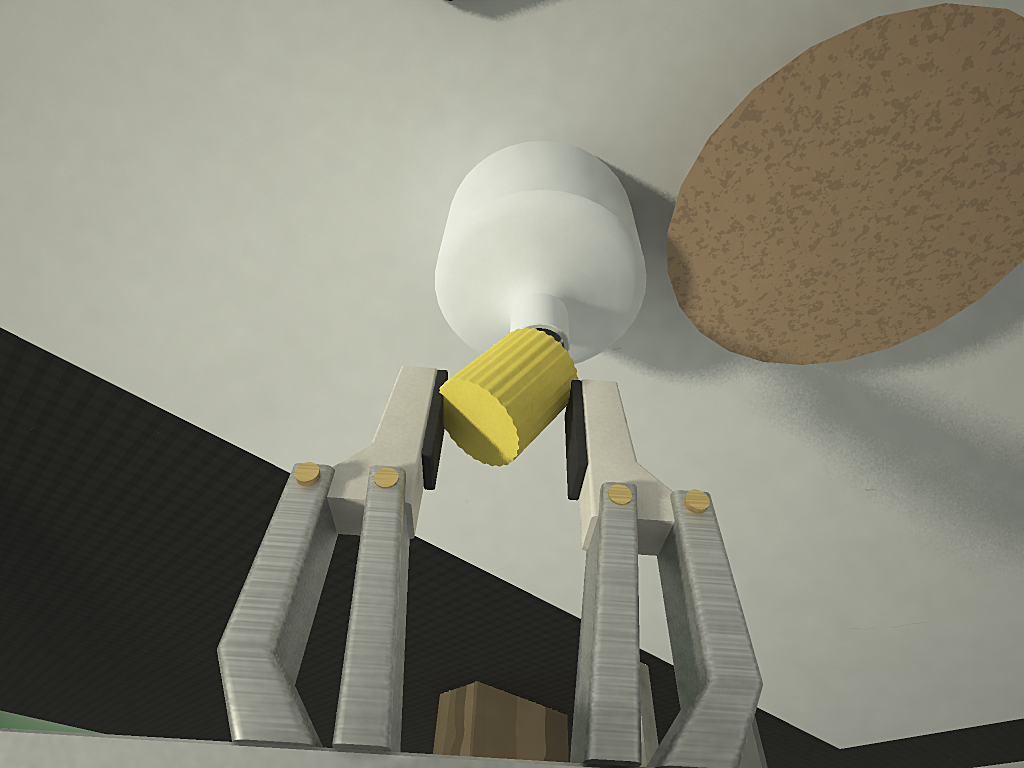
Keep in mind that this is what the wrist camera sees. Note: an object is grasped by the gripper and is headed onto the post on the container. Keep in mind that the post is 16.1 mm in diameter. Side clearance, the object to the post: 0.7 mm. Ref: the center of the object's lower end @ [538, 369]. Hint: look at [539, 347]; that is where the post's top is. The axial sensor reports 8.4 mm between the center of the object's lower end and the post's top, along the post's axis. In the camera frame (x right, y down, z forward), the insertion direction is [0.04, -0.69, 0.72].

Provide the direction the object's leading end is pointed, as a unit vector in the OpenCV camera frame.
[0.57, -0.50, 0.65]
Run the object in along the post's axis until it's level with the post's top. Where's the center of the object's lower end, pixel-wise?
[538, 347]
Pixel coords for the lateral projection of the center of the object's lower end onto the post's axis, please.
[539, 368]
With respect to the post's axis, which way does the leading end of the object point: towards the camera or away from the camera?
away
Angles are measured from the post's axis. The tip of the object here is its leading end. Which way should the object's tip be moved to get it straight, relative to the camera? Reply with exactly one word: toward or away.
toward
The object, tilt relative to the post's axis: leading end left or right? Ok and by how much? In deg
32° right
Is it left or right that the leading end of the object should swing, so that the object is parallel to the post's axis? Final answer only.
left
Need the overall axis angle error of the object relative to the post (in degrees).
33
